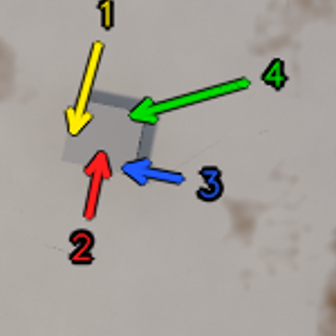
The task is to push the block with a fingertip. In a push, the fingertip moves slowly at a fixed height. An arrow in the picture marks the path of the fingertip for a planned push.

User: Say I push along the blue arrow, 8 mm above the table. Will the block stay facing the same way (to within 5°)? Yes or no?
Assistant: No

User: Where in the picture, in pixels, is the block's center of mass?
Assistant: [105, 136]

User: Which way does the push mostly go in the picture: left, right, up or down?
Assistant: left

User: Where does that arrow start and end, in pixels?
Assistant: From [179, 179] to [127, 168]
